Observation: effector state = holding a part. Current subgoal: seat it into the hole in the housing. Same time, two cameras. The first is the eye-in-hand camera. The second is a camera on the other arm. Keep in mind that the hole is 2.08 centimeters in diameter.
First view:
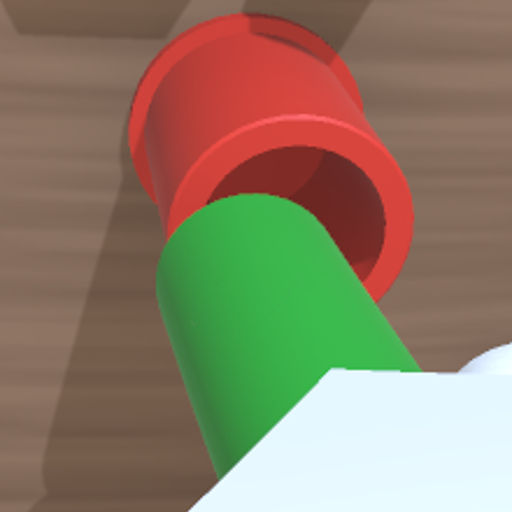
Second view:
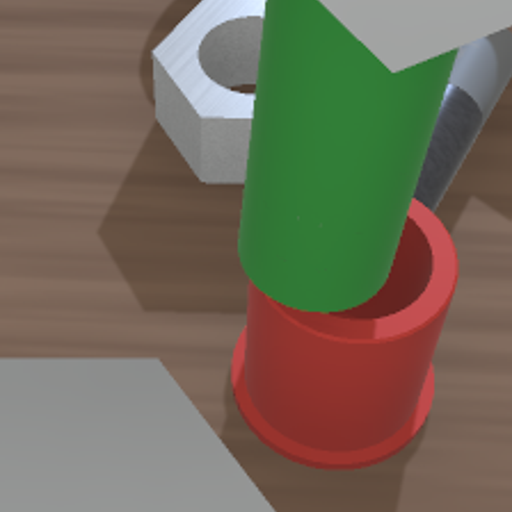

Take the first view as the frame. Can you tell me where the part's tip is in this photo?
(248, 280)
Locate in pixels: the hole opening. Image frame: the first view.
(293, 234)
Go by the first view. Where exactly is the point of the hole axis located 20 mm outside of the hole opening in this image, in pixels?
(336, 327)
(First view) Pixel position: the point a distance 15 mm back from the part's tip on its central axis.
(283, 351)
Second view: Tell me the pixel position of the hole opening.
(354, 254)
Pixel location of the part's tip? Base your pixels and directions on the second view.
(314, 249)
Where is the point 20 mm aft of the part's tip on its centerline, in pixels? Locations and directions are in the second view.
(338, 138)
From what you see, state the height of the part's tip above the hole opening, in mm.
4.7
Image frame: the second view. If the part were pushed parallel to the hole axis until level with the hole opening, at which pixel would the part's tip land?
(312, 271)
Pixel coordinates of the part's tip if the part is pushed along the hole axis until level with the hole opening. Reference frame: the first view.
(240, 259)
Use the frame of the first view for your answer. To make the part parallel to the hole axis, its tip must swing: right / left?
Right
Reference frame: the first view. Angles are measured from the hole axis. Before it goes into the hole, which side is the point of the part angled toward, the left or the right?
It's angled toward the left.
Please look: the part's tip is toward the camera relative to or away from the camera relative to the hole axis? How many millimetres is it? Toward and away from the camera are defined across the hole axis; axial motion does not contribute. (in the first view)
0.5 mm away
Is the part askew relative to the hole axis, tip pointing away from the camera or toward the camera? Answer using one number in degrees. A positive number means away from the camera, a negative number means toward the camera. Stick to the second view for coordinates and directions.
-2
